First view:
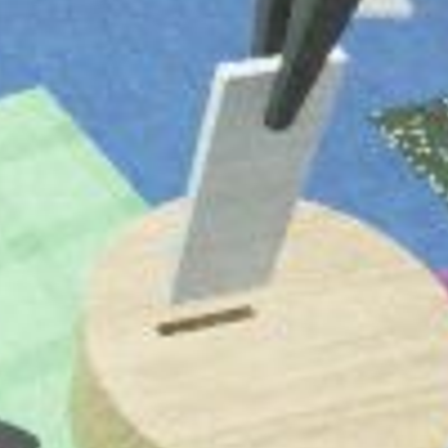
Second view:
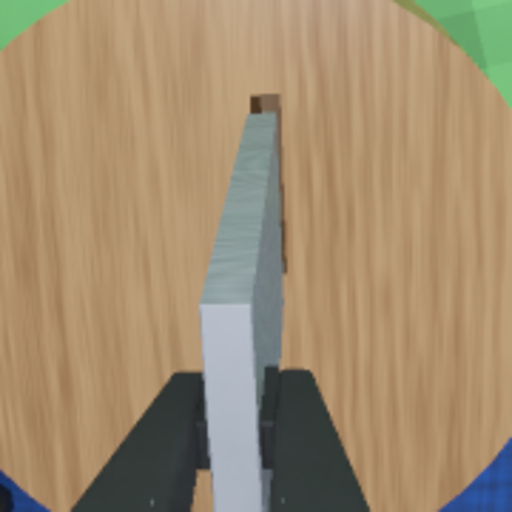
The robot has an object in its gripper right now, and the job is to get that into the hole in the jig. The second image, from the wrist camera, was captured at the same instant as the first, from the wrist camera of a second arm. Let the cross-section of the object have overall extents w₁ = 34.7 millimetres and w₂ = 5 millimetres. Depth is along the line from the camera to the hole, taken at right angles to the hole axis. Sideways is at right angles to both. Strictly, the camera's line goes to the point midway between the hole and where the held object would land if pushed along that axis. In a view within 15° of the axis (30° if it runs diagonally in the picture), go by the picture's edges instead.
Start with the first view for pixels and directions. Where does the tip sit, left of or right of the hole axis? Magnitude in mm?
0 mm

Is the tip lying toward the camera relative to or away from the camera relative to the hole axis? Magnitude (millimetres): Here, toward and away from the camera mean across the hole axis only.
0 mm
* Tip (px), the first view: (215, 291)
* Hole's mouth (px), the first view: (206, 321)
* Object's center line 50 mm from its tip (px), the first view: (250, 175)
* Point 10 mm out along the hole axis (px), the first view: (212, 301)
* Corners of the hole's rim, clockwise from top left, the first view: (153, 325), (251, 304), (258, 317), (160, 337)
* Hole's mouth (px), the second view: (268, 186)
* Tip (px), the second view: (265, 210)
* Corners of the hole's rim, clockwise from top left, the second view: (250, 94), (280, 93), (287, 274), (258, 275)
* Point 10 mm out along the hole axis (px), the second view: (266, 201)
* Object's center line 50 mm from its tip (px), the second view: (252, 318)
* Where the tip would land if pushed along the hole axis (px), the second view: (269, 186)
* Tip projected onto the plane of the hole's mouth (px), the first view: (206, 321)
